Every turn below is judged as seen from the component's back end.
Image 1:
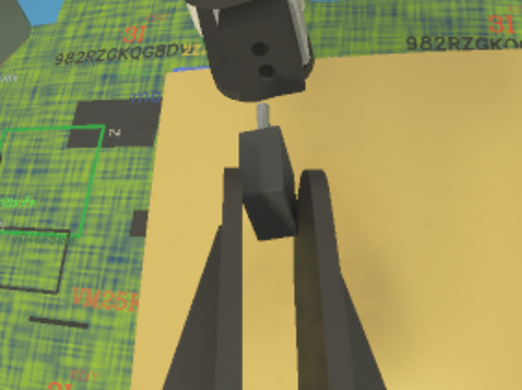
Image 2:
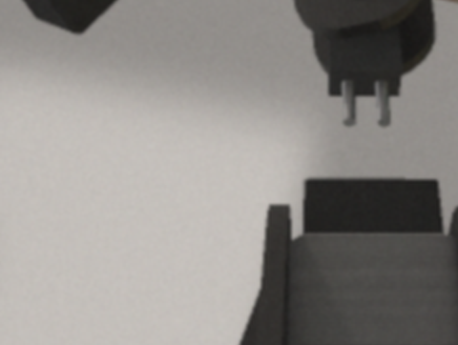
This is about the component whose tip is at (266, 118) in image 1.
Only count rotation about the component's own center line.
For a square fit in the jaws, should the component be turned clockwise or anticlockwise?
Clockwise

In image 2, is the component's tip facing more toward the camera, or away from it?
Toward
